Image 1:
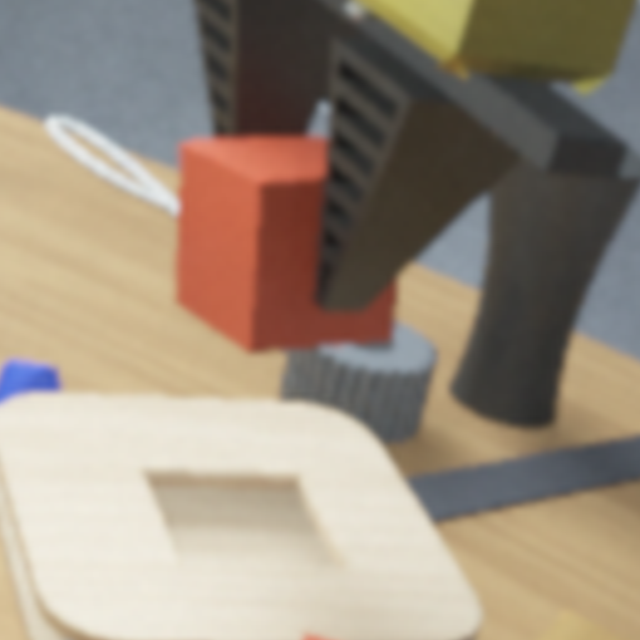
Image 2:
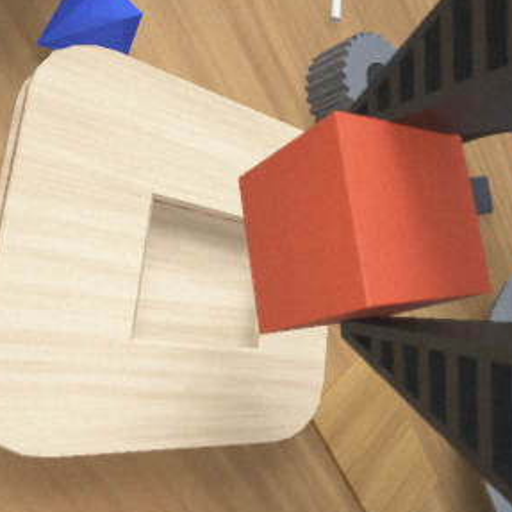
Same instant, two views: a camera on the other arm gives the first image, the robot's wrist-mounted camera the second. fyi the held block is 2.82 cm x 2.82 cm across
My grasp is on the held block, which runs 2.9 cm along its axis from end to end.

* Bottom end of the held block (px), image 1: (282, 321)
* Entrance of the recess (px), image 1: (245, 516)
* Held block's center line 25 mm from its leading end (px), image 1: (291, 181)
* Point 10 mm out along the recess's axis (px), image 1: (255, 469)
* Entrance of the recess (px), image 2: (211, 277)
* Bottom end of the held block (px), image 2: (313, 253)
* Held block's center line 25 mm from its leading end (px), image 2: (402, 216)
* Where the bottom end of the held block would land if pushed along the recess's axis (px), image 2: (212, 269)
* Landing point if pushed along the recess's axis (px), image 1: (242, 510)

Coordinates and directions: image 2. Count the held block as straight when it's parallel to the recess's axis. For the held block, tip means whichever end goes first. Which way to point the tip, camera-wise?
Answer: Toward the camera.

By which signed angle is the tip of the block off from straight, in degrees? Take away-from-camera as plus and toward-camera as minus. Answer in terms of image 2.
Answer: +3°

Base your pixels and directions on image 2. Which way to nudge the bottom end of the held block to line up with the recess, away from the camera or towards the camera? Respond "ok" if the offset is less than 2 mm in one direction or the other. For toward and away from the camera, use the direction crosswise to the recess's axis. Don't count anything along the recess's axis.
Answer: ok

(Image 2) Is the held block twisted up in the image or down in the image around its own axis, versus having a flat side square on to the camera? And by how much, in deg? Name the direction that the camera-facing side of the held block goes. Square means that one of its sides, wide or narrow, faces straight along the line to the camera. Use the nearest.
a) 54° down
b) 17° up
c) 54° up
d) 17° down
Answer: b

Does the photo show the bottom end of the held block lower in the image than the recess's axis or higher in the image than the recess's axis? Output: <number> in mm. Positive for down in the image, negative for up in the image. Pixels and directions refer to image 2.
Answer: -2

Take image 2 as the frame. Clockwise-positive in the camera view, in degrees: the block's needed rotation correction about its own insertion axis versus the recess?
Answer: 11°

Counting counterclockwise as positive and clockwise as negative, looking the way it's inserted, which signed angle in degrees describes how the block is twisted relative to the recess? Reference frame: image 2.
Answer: 11°

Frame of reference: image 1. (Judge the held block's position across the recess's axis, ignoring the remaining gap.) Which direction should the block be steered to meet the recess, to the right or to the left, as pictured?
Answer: It should be steered to the right.

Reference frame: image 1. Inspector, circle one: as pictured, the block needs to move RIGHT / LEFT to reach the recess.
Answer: Right
